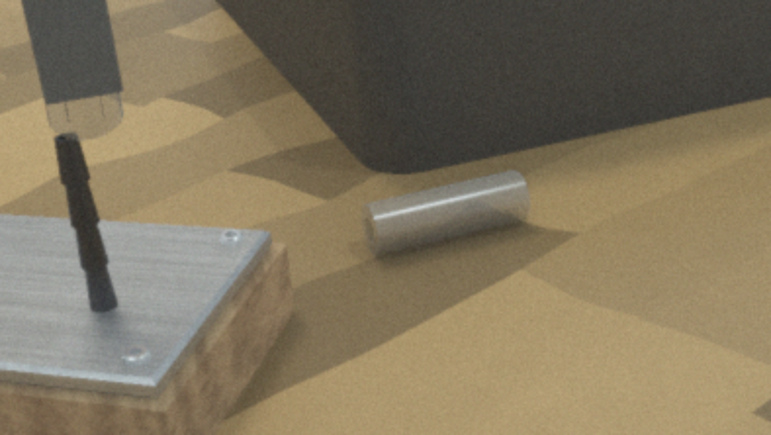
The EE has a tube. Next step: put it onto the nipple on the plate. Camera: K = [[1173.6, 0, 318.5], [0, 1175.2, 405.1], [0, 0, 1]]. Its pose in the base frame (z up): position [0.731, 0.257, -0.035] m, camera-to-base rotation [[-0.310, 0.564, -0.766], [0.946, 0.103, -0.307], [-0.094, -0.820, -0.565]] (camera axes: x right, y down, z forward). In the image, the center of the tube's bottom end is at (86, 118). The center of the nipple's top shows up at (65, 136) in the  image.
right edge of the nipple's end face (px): (77, 134)
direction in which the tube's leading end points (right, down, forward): [0.01, 0.66, 0.75]
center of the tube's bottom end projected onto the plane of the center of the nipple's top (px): (95, 161)
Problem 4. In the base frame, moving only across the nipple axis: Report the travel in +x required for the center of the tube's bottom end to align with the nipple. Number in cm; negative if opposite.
-0.84
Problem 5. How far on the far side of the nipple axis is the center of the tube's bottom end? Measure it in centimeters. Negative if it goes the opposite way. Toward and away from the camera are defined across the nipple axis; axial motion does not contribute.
-1.21
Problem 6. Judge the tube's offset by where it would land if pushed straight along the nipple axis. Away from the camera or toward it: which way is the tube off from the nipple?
toward
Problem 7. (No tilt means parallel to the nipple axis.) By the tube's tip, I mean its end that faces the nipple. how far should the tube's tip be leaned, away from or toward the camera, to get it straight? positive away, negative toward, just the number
-14.7°
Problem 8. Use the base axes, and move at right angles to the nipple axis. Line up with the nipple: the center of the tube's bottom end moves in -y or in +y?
-y
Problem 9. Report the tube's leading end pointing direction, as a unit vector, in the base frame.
[-0.20, -0.15, -0.97]
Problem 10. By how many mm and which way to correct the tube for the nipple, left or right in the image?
3.5 mm left
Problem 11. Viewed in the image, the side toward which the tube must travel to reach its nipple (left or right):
Left
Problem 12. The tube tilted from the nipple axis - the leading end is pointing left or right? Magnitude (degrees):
1.2 deg left
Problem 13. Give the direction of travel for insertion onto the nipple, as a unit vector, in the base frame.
[0.00, 0.00, -1.00]
